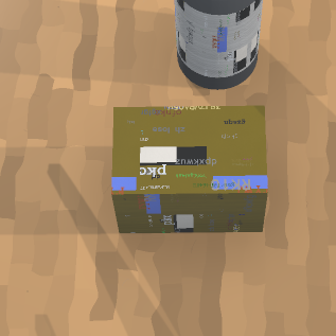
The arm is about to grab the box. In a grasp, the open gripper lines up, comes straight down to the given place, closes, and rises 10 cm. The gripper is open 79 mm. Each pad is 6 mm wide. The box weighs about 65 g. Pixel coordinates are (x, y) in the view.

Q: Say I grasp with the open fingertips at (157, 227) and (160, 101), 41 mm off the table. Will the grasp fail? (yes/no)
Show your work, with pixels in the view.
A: Way in: clear.
The fingers overlap it by 16 mm from their tips.
Width at the pads: 53 mm
Once gripped, the pads press on it head-on.
Weight: about 65 g
Center of mass: (190, 171), 18 mm horizontally from the middle of where it's gripped
The pads can hold that.
Answer: no
